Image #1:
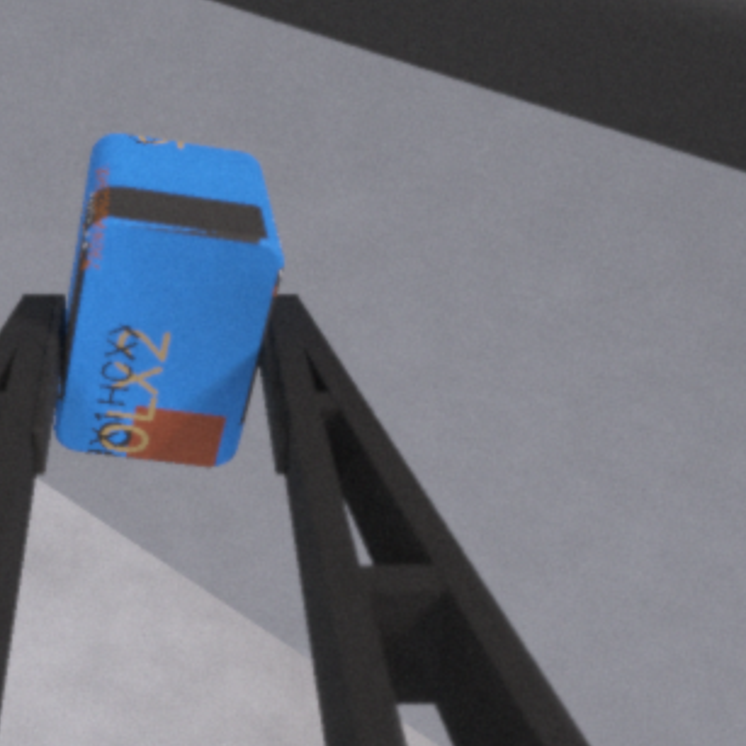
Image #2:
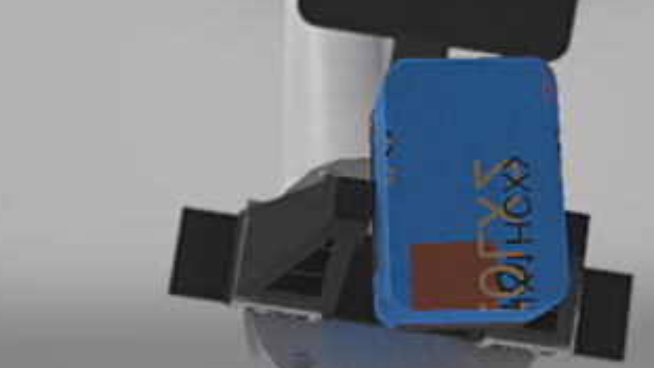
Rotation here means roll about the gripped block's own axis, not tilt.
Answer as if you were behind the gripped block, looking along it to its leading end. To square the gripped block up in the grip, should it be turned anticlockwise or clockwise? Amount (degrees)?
9.8° anticlockwise
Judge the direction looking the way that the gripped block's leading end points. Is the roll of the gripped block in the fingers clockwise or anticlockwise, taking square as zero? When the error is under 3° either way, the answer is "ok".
clockwise
